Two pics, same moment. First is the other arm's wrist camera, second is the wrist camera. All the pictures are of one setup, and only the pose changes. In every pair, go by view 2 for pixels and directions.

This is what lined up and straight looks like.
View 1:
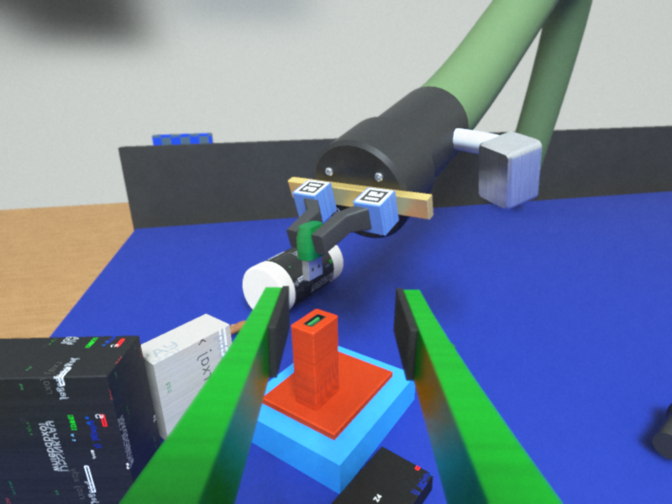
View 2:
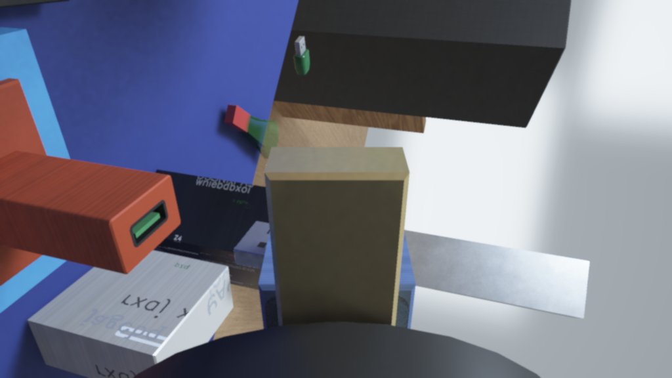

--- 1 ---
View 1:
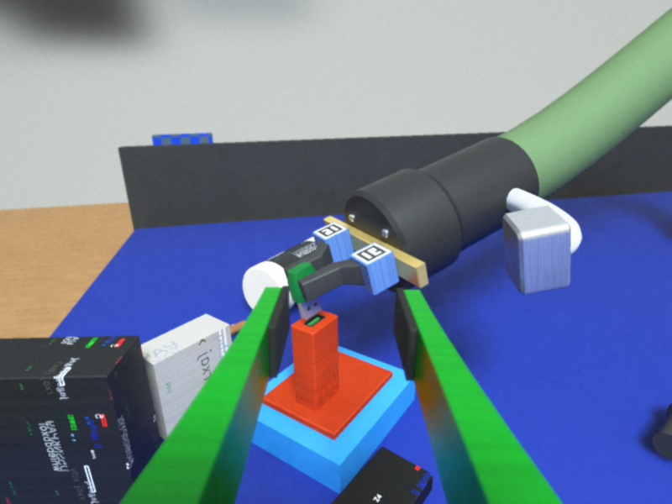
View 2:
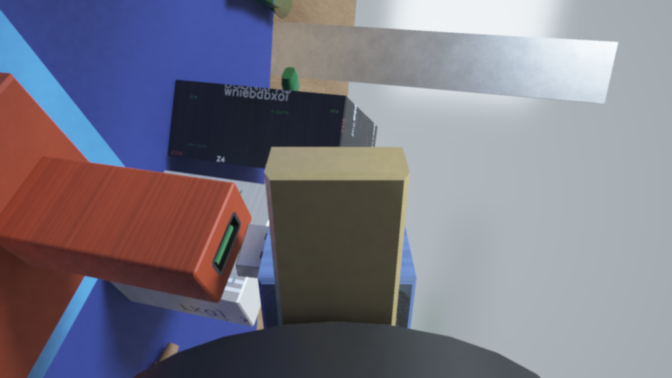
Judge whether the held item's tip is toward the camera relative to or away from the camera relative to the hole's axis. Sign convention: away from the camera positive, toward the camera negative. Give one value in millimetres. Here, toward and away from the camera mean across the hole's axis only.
1.7

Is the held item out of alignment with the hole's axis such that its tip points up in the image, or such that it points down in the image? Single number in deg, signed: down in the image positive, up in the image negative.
3.9

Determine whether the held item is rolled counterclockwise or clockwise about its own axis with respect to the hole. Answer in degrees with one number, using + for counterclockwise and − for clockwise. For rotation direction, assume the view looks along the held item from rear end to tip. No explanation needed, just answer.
-11.7
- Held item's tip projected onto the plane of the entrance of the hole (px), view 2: (229, 247)
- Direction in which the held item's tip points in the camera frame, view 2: [-0.99, -0.10, 0.03]
